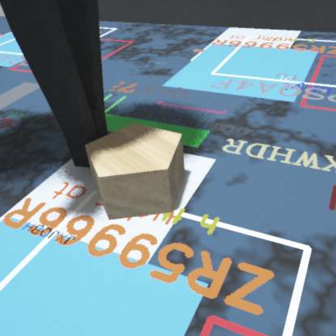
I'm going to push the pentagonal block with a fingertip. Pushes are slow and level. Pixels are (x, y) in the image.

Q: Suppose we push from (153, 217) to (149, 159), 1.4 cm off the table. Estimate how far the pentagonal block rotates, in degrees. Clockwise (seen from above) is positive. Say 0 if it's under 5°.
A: -29
